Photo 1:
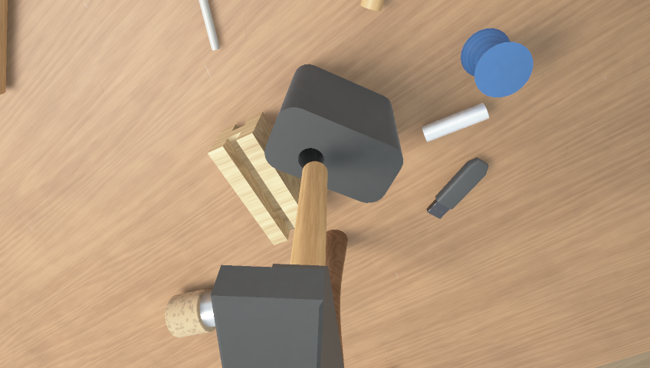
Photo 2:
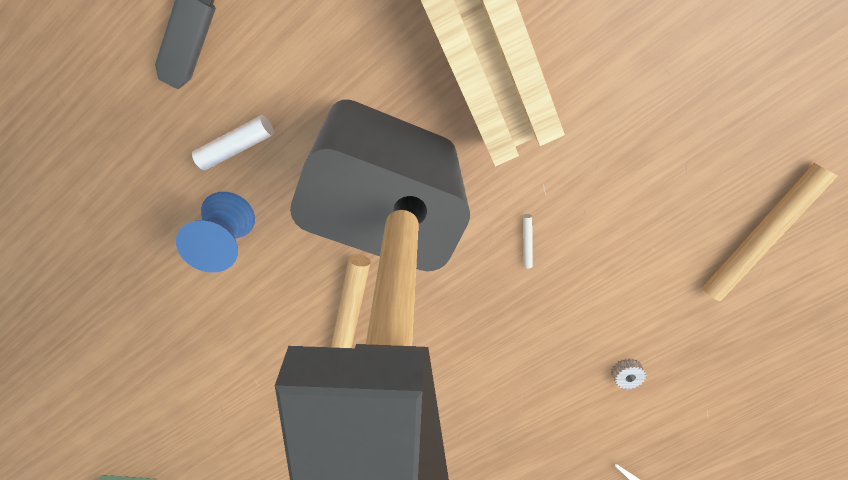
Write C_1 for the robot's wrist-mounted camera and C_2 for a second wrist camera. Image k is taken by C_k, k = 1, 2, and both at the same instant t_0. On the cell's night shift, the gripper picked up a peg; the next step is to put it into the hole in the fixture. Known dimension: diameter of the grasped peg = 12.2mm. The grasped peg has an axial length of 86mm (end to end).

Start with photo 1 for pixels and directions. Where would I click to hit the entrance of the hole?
(311, 159)
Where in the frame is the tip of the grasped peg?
(315, 172)
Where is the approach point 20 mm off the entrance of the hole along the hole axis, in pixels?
(307, 181)
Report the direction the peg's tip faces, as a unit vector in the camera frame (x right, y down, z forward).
[0.02, -0.52, 0.85]
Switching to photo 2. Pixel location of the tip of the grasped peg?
(402, 224)
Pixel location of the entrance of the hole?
(409, 211)
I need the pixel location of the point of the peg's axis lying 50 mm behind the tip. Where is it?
(392, 311)
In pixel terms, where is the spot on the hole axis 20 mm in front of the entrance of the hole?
(409, 236)
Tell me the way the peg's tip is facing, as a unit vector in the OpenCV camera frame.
[0.02, -0.52, 0.85]
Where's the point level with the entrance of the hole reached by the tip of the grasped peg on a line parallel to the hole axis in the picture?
(402, 210)
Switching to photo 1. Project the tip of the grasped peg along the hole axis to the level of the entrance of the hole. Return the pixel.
(316, 160)
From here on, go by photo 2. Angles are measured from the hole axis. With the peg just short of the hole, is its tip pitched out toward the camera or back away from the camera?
Out toward the camera
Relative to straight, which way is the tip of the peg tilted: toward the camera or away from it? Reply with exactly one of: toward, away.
toward
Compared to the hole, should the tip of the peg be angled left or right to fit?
Left.
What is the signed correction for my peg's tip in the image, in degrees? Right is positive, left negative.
-2°
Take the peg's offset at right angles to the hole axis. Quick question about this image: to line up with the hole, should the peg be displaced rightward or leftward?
It should be displaced rightward.
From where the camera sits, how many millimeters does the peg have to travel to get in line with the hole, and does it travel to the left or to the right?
2.9 mm, to the right
